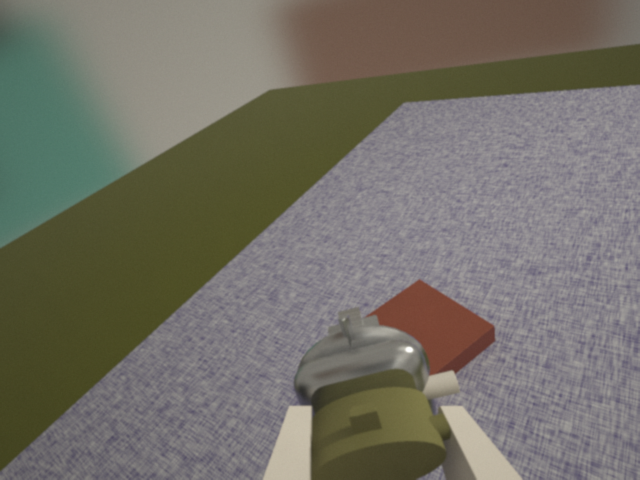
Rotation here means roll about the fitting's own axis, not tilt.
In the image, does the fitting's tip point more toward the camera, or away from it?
away

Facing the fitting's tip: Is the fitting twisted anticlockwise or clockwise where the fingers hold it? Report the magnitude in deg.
16.3 deg clockwise

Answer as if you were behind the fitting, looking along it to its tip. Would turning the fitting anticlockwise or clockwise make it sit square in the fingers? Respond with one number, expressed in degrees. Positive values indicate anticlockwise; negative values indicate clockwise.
-16.3

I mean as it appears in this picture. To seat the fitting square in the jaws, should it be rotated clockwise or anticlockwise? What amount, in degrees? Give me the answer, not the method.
16.3 deg clockwise

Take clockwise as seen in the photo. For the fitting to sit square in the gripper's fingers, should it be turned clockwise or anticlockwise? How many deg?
16.3 deg clockwise
